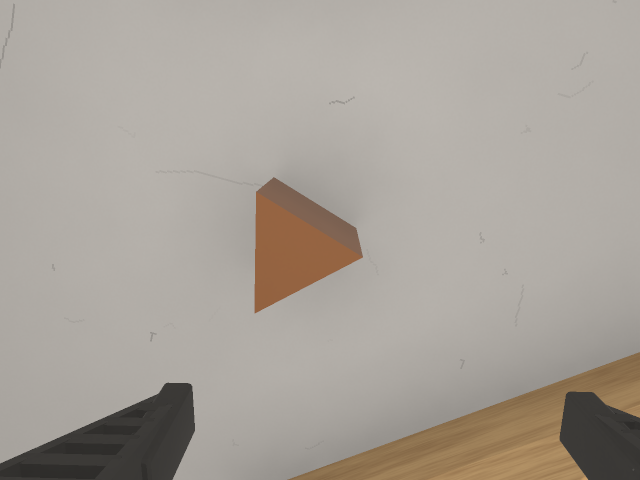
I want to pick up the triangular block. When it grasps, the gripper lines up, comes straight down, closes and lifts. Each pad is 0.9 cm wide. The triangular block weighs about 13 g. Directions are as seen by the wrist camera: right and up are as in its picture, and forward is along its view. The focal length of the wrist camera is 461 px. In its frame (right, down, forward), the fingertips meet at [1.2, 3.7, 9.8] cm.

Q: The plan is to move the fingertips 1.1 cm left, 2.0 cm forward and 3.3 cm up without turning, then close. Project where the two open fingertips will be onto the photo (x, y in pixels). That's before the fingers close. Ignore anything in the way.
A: [172, 249] and [475, 254]

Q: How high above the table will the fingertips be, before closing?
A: 3.0 cm

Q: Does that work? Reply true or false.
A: true
